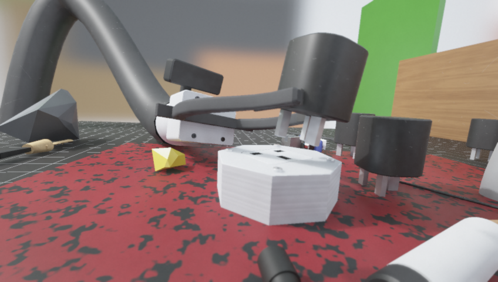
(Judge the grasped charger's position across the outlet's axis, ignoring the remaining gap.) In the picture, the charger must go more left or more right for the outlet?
More left
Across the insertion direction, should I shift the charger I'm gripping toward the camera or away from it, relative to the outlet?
I should shift it away from the camera.
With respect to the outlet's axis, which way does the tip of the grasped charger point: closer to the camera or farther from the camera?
closer
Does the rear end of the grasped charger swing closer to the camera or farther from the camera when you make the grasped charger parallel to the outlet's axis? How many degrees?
closer, 3°
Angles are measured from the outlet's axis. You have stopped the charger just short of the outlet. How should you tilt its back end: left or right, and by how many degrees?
Left, 9°
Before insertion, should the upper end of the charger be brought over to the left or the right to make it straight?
left
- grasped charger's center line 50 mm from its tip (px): [323, 60]
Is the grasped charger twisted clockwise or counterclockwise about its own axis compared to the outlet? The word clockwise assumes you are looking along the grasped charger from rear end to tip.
clockwise
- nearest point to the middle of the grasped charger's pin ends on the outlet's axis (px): [277, 137]
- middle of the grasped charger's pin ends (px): [302, 141]
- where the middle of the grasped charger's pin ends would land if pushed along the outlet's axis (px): [300, 161]
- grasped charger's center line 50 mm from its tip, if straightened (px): [310, 58]
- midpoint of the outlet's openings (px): [276, 155]
